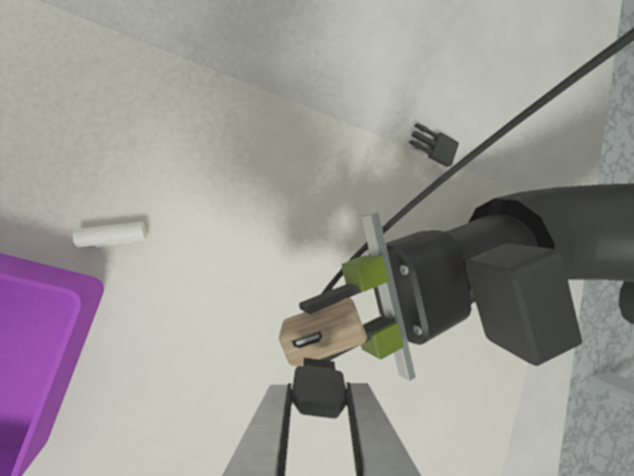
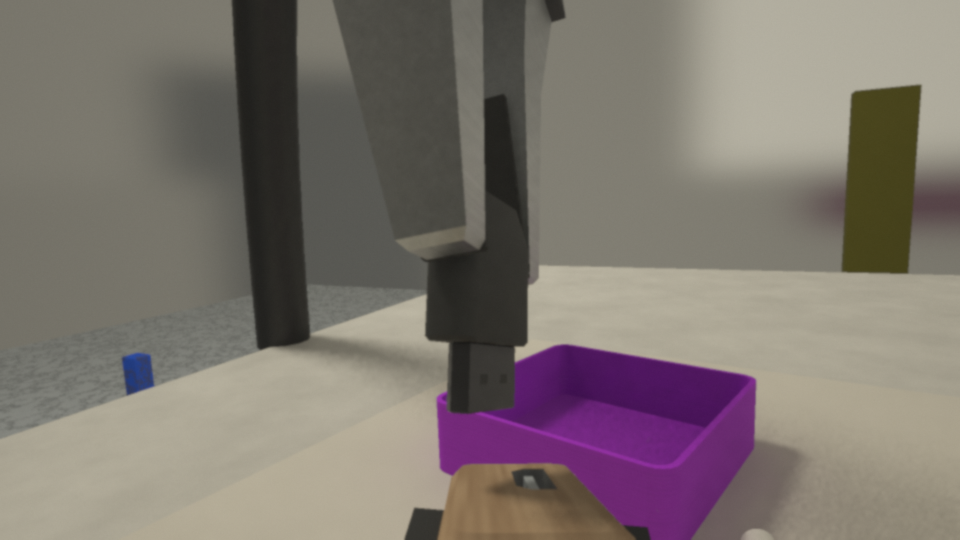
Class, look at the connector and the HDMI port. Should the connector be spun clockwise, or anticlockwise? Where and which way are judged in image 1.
anticlockwise

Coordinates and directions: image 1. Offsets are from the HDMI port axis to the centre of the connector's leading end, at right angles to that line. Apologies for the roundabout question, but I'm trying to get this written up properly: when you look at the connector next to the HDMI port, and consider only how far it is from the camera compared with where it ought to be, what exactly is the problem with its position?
It's too far from the camera

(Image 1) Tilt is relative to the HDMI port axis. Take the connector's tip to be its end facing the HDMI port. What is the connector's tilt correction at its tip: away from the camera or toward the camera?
The tip needs 2° toward the camera.

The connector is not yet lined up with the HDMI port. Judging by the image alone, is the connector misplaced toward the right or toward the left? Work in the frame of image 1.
Toward the right

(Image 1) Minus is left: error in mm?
5.3 mm

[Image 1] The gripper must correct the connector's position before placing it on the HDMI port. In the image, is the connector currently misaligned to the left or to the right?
To the right
